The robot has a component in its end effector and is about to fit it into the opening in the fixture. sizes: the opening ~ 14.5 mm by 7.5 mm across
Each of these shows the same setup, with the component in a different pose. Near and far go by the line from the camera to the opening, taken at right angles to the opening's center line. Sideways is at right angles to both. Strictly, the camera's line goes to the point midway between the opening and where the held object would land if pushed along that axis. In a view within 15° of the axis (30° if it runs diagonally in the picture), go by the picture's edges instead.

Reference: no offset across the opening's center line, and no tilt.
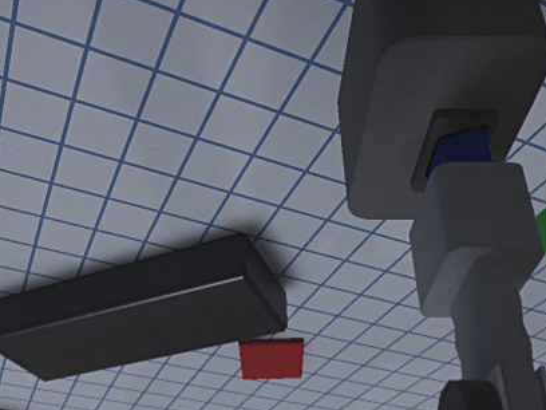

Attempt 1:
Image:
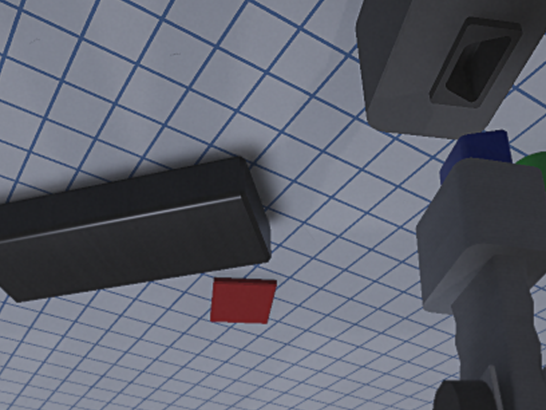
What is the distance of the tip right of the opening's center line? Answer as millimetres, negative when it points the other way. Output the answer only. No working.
-4.0
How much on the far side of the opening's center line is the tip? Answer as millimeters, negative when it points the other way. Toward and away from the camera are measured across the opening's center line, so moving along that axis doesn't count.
-2.6
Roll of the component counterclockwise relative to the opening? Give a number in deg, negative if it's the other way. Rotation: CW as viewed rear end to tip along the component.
-0.1
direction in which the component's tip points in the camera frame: [0.05, -0.89, 0.45]

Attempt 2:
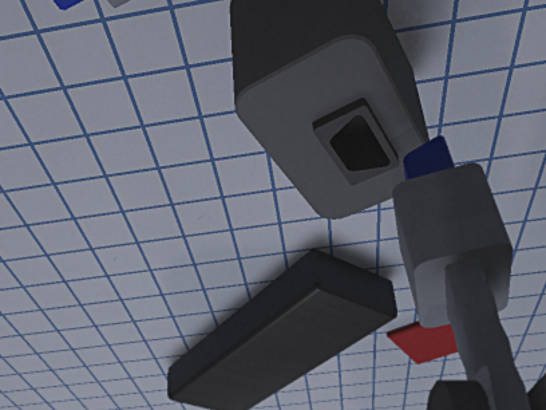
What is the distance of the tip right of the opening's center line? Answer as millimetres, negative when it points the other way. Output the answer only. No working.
+10.3
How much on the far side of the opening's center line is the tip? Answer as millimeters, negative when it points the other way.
-1.2
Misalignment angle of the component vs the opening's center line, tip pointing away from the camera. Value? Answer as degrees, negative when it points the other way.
+0.6
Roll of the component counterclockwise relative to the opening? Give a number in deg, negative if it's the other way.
-15.6
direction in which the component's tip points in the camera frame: [-0.09, -0.86, 0.50]

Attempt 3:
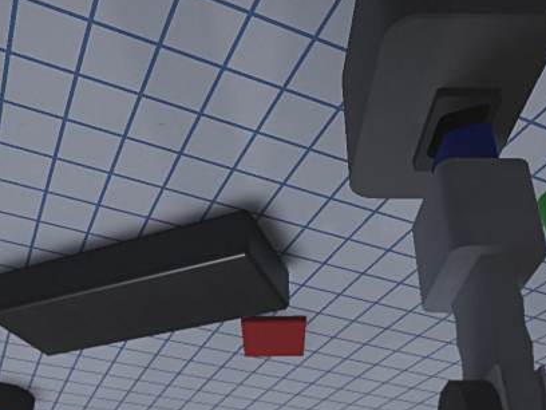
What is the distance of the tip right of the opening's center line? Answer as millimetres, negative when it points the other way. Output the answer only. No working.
+0.1
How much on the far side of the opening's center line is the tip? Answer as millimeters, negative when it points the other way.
0.0
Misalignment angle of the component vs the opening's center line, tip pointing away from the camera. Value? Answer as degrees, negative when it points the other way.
-0.5
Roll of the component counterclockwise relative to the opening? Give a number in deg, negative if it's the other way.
0.0
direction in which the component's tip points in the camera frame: [0.01, -0.90, 0.43]

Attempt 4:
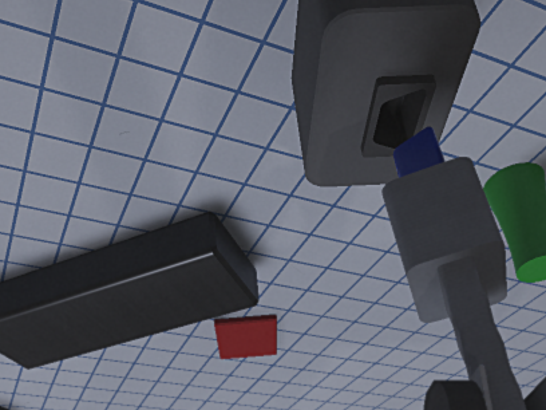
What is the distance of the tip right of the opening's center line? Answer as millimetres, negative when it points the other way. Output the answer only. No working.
+1.6
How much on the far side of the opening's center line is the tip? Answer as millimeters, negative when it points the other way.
-4.0
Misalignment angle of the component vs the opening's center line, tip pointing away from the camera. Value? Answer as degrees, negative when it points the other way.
-1.6
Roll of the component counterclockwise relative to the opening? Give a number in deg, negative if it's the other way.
+21.5
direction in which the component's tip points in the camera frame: [-0.13, -0.88, 0.46]

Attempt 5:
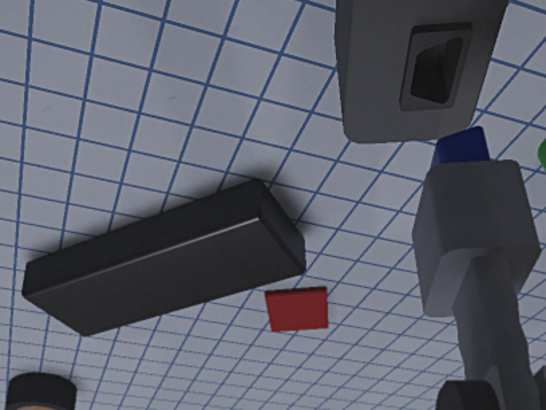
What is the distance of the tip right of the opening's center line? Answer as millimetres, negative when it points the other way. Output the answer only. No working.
+0.3
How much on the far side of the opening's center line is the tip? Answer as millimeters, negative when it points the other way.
0.0
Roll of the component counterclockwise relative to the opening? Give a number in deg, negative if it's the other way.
0.0
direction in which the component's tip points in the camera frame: [0.00, -0.89, 0.45]

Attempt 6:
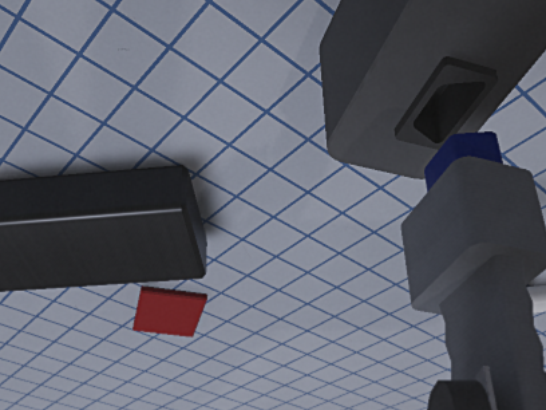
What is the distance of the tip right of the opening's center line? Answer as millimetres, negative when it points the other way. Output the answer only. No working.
+0.2
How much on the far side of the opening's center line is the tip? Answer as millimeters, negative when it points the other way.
+0.2
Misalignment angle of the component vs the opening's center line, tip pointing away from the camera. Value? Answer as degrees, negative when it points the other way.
0.0
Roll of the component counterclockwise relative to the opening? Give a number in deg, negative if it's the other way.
0.0
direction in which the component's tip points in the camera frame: [0.00, -0.89, 0.45]

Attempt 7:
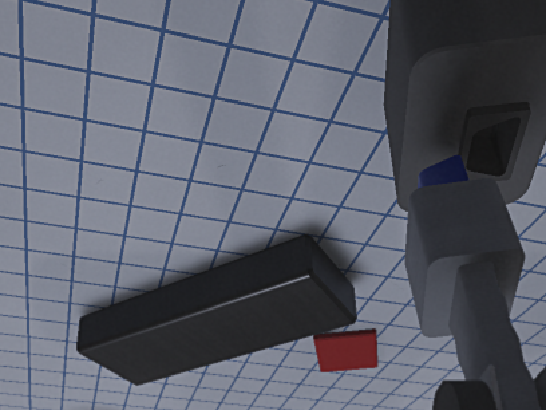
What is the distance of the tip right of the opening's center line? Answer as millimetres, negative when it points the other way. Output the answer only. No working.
-10.0
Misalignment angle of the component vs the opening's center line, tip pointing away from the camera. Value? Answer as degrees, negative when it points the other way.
+7.6
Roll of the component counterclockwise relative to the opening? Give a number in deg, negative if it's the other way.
+0.5
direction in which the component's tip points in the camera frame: [-0.02, -0.80, 0.59]
